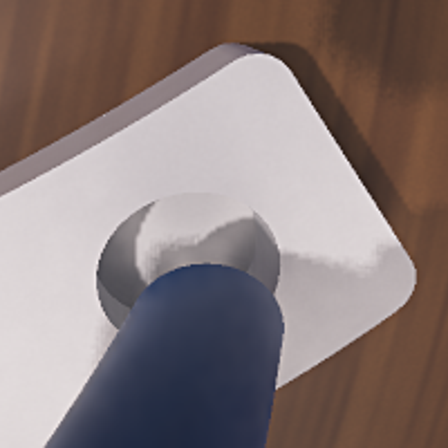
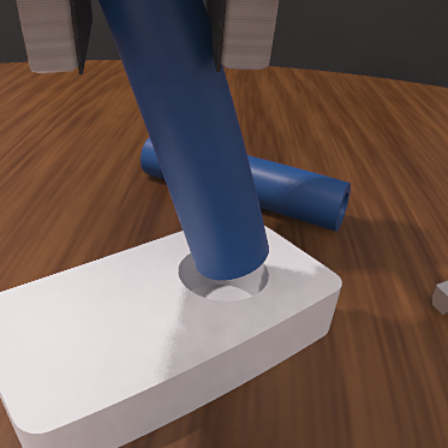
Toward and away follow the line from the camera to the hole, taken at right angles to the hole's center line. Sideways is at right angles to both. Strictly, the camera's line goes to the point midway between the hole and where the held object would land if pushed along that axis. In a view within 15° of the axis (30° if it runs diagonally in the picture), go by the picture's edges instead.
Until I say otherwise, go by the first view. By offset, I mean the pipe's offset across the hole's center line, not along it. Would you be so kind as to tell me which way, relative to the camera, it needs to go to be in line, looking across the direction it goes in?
Toward the camera

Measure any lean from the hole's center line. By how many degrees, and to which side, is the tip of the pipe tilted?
16° to the right

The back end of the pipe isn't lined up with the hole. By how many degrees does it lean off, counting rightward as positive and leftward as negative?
-16°
